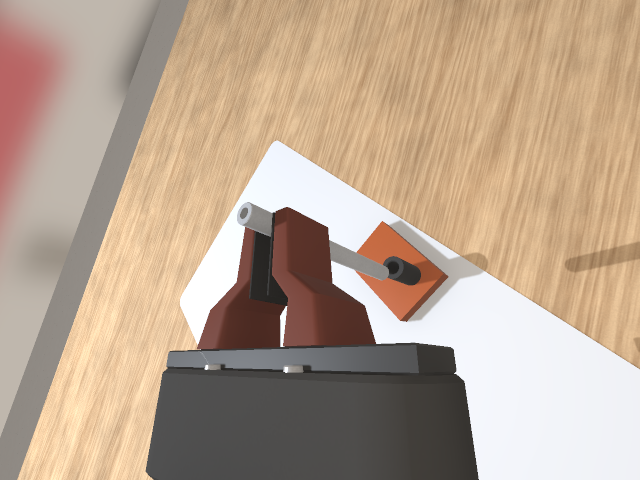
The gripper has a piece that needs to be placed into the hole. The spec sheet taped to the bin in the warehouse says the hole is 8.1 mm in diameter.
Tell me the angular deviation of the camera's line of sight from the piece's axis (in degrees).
31°
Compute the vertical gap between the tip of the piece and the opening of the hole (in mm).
36 mm
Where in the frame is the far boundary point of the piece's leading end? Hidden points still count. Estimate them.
[376, 270]
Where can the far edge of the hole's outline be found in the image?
[387, 265]
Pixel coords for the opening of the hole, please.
[392, 267]
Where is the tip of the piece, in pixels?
[382, 273]
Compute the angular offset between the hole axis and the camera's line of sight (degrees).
28°
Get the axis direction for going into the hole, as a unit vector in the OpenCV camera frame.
[0.62, 0.25, 0.75]
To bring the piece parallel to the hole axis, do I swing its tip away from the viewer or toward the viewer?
away
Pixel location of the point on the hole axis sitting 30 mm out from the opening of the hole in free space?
[369, 257]
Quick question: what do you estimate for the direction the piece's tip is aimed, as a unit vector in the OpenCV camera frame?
[0.63, 0.29, 0.72]
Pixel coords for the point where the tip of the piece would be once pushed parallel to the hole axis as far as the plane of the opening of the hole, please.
[410, 283]
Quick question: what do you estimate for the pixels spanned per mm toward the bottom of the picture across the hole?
1.6
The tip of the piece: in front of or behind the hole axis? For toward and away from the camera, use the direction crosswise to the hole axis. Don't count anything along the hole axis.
in front
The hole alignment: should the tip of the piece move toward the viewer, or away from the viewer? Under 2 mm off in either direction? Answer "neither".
away
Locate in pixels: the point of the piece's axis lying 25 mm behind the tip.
[355, 261]
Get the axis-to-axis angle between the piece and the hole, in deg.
2°
